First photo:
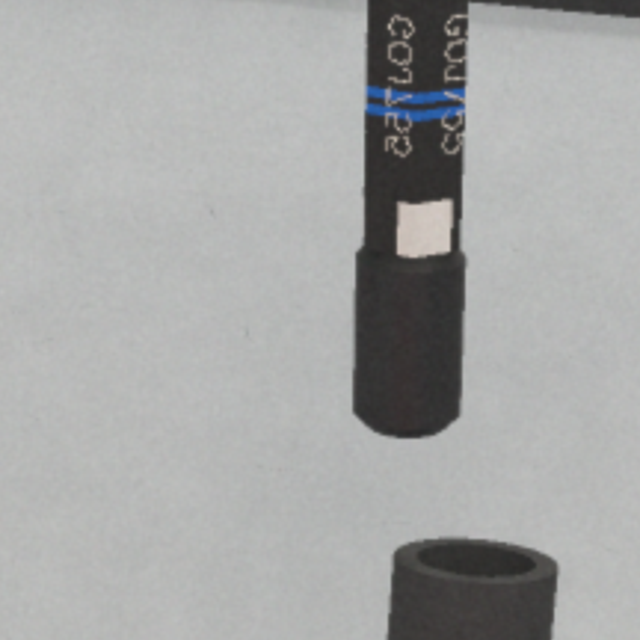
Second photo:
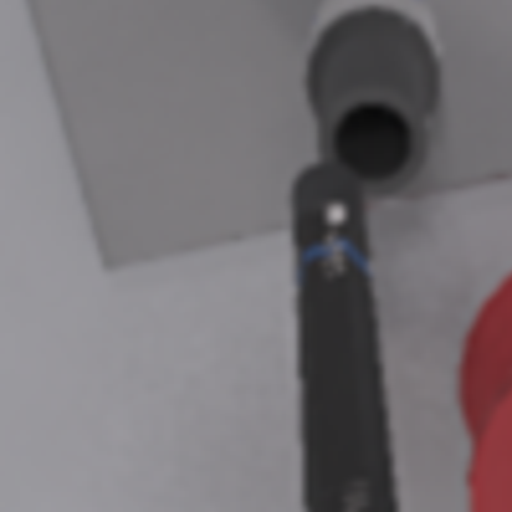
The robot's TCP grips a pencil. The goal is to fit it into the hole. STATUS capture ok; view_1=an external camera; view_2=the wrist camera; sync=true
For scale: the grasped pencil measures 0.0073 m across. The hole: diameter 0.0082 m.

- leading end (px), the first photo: [406, 424]
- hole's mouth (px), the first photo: [476, 560]
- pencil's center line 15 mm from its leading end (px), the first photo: [412, 207]
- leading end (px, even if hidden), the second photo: [326, 192]
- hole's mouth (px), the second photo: [372, 142]
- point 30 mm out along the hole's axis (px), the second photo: [371, 214]
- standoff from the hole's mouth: 8.8 mm
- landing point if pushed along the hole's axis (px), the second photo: [328, 172]
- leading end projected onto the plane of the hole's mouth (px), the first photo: [396, 552]

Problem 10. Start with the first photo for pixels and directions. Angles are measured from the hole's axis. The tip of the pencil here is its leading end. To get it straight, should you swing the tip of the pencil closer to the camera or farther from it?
closer

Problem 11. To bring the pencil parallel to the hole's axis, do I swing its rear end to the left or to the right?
right
